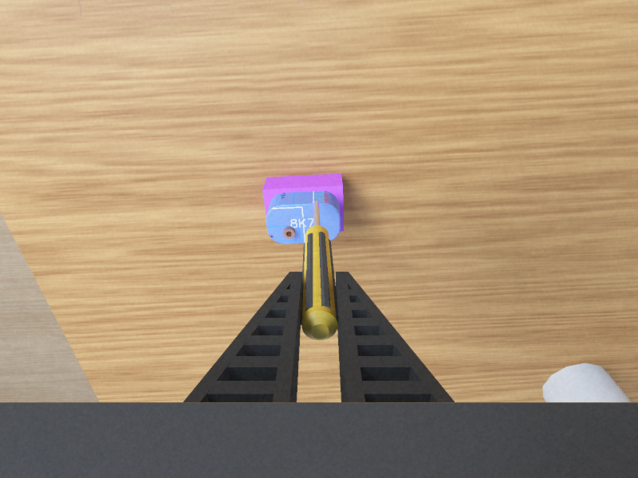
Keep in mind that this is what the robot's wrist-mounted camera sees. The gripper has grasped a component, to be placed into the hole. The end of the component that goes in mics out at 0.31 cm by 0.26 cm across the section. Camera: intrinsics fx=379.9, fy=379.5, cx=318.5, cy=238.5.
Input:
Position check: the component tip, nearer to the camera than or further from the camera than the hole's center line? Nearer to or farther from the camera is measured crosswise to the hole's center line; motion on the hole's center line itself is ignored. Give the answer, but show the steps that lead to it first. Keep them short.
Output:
Tip at [316, 202], hole at [289, 234]
Gap along the axis ≈ 4.0 mm
Pushed straight in, it lands at [316, 199]
Its miss has a component of 36.3 px nearer to the camera
Scale that way ≈ 1.61 px/mm
Offset = 36.3 / 1.61 = 22.5 mm
=> Nearer
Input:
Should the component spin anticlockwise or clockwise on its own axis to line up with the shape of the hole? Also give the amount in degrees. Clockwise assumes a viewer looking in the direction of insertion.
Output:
Hard to tell from this view: probably between 34° clockwise and 16° anticlockwise. I'd look again from closer, or from another side.
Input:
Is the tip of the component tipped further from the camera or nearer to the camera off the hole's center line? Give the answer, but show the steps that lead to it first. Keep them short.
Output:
Tip at [316, 202]
50 mm back along its center line: [317, 242]
If it were straight, that would be at [315, 252]
The difference has a component of 10.2 px nearer to the camera
At about 2.07 px/mm, that's 10.2 / 2.07 = 4.9 mm
Its tail end leans asin(4.9 / 50) = 6° that way, so its tip points further from the camera
=> Further
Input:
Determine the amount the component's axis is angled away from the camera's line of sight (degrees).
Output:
19°
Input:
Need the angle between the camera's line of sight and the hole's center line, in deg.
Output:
29°
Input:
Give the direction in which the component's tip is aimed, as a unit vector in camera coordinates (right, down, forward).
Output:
[-0.02, -0.41, 0.91]
